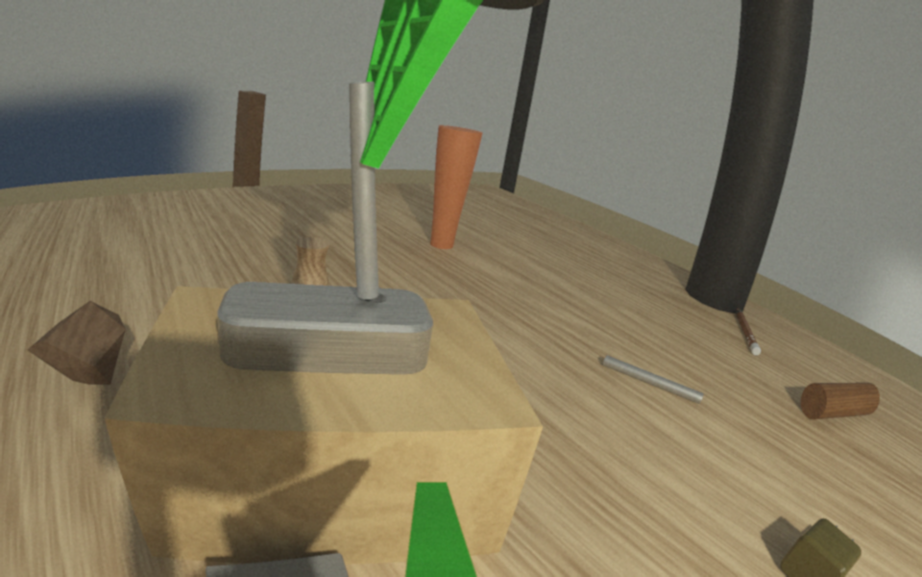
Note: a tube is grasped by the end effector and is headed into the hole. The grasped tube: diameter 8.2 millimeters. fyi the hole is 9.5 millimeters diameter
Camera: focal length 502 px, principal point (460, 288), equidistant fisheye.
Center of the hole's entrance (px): (374, 297)
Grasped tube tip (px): (368, 294)
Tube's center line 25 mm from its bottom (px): (365, 231)
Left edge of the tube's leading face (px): (357, 294)
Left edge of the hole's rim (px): (362, 296)
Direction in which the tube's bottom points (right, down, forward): [-0.03, 0.90, 0.43]
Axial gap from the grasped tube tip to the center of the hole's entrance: 2 mm
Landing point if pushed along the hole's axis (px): (367, 299)

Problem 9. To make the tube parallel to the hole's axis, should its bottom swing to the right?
No

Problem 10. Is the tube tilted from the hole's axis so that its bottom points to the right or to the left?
Right

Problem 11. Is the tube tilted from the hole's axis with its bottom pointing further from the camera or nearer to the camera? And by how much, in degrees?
Further, 2°

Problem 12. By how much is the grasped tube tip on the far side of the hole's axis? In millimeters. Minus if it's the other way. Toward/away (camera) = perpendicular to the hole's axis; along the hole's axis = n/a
-2

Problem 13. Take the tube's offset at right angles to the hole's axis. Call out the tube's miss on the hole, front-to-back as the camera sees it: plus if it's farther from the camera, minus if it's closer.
-2 mm

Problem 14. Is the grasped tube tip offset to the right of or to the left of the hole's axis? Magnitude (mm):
Left, 2 mm

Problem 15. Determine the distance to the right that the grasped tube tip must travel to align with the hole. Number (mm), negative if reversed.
+2
